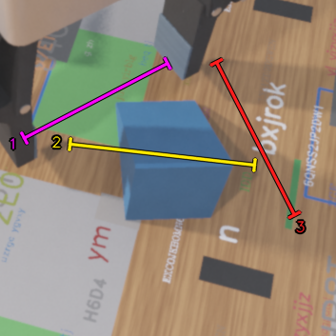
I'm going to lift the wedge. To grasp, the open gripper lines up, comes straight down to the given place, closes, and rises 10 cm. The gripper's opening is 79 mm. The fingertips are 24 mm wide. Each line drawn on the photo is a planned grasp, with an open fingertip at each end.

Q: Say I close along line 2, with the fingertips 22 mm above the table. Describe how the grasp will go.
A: It's held firmly, and lifts cleanly.
